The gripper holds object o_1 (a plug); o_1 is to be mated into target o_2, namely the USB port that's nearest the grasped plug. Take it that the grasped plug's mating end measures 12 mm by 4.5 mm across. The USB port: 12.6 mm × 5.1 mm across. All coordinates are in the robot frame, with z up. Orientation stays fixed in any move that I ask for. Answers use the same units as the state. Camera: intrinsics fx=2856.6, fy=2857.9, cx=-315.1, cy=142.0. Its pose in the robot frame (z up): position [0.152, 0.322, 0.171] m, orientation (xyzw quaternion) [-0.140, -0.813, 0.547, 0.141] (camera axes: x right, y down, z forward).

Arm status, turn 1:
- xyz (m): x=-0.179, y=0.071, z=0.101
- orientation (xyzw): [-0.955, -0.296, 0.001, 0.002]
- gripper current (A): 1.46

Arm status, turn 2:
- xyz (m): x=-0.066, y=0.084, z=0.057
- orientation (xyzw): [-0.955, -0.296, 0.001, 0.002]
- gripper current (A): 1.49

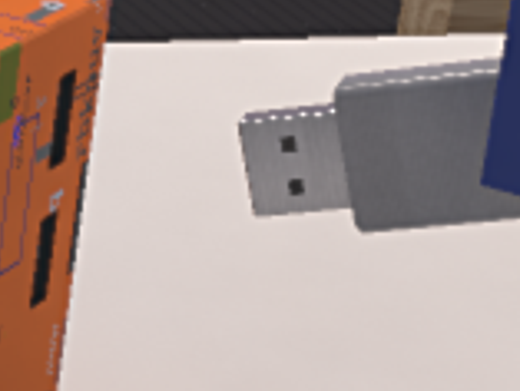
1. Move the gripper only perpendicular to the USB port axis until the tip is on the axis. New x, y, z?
x=-0.066, y=0.084, z=0.056

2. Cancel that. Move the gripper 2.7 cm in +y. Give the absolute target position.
x=-0.066, y=0.111, z=0.057

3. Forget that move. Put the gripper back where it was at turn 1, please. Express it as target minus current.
x=-0.113, y=-0.013, z=0.044
